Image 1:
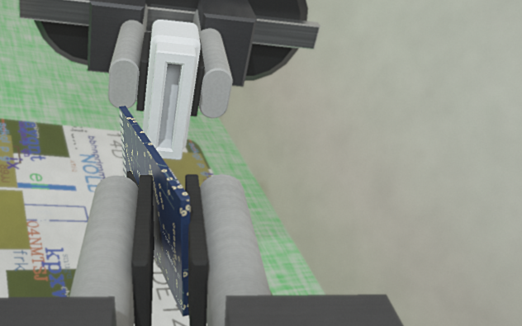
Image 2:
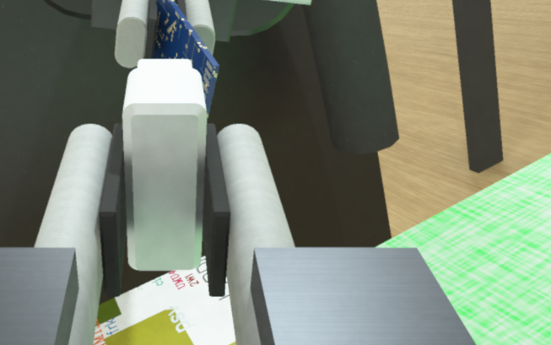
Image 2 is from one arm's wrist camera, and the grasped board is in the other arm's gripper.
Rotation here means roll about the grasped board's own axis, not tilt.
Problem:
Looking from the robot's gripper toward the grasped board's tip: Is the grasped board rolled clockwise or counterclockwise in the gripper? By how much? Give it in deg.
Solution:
counterclockwise, 1°

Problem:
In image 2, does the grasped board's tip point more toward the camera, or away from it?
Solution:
toward

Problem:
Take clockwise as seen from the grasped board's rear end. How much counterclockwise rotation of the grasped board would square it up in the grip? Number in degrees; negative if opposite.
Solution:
-1

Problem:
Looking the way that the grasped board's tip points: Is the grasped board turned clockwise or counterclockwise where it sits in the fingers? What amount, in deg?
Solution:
counterclockwise, 1°
